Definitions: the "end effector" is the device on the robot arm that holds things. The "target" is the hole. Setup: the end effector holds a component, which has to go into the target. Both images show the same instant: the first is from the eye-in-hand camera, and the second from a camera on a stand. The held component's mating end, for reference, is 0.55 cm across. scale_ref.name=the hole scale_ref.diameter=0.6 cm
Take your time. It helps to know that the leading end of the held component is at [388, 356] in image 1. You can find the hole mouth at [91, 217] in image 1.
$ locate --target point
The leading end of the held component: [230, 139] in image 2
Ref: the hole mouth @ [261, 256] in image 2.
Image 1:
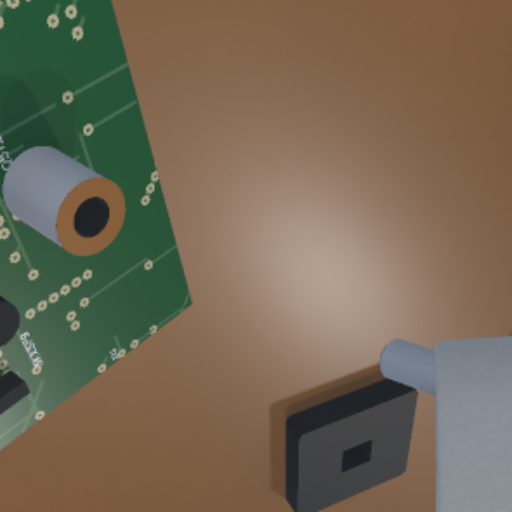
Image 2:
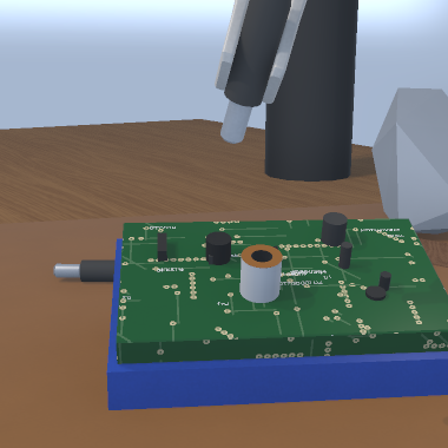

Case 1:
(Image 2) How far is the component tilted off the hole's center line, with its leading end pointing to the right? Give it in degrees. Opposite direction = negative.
-13
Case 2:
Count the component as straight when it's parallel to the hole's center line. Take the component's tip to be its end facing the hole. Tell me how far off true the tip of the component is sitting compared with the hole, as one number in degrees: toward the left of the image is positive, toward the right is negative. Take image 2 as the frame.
13°
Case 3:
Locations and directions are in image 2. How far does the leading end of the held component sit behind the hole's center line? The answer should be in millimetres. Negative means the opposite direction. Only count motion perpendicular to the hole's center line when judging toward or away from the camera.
-14.1
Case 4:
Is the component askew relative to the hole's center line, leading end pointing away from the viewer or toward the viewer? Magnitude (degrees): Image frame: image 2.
1 deg away
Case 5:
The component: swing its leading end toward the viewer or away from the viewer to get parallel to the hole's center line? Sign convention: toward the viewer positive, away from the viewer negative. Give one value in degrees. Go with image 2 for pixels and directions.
1
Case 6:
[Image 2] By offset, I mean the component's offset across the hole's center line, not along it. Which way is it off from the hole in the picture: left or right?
Left
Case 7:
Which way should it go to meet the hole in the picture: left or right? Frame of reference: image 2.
Right
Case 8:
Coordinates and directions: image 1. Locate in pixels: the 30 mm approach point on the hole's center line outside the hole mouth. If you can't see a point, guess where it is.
[245, 312]
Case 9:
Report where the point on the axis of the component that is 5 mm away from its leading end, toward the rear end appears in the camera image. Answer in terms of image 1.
[418, 367]
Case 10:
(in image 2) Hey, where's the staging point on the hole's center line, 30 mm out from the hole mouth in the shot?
[267, 159]
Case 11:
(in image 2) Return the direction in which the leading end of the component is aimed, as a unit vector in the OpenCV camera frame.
[-0.27, 0.80, 0.54]
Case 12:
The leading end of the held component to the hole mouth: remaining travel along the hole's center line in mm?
42.2 mm
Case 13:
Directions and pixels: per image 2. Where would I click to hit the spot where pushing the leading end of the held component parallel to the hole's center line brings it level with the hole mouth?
[225, 284]
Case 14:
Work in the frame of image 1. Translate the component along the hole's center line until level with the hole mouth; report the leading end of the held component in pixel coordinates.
[177, 231]
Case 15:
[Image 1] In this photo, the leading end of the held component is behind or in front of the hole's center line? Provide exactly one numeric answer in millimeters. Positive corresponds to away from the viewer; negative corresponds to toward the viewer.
16.3
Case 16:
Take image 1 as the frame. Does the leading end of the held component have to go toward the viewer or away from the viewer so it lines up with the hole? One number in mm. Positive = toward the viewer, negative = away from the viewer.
16.3
